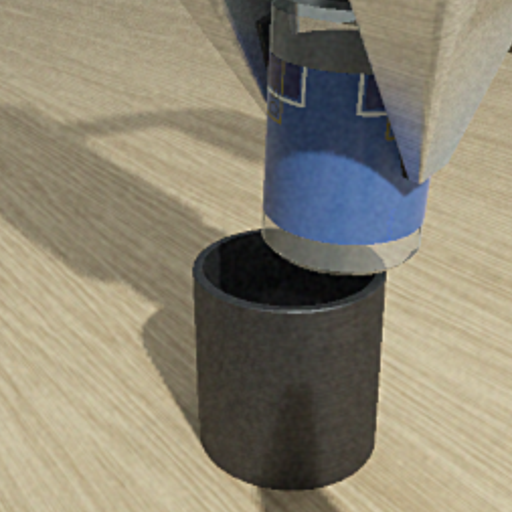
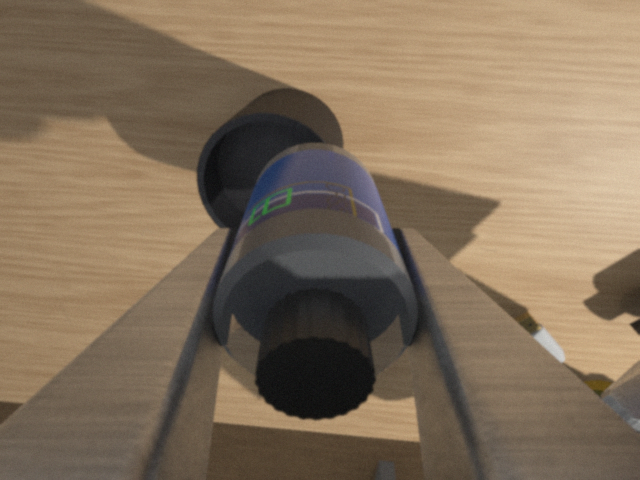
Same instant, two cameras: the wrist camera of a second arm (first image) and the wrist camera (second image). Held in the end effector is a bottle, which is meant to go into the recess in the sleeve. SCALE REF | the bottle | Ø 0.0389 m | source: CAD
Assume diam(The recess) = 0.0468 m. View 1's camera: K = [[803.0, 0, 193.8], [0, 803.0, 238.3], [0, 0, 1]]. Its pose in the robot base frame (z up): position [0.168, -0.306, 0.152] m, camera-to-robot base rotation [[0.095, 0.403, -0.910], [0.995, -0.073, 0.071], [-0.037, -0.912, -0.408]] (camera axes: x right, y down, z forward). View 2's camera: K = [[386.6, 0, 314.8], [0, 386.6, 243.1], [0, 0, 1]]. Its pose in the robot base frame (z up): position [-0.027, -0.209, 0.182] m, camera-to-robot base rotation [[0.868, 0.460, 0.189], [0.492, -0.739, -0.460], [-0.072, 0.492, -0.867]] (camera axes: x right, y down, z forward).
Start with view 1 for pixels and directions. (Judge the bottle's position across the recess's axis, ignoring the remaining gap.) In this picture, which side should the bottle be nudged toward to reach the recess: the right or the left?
It should be nudged toward the left.

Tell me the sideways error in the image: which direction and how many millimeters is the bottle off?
Right, 12.9 mm

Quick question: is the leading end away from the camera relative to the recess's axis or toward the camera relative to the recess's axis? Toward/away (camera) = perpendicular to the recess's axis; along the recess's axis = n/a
Toward

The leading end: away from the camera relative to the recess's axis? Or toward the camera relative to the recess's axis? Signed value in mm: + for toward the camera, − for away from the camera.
11.8

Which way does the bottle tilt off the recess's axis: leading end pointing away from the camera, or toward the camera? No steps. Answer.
Away

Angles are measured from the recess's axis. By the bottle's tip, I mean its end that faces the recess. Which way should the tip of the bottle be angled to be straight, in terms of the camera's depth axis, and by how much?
Toward the camera, 3.2°

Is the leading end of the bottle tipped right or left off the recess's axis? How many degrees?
Left, 2.6°

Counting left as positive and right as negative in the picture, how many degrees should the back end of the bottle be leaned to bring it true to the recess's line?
2.6°
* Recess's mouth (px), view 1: [288, 264]
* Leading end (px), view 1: [339, 240]
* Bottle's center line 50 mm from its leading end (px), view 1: [358, 39]
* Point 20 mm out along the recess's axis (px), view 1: [289, 195]
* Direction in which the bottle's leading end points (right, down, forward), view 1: [0.00, 0.89, 0.46]
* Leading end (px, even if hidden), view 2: [315, 201]
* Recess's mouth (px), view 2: [268, 188]
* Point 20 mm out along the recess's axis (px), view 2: [257, 212]
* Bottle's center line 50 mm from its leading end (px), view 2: [315, 298]
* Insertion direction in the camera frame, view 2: [0.07, -0.49, 0.87]
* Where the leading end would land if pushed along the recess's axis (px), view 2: [317, 186]
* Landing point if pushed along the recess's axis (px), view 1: [337, 286]
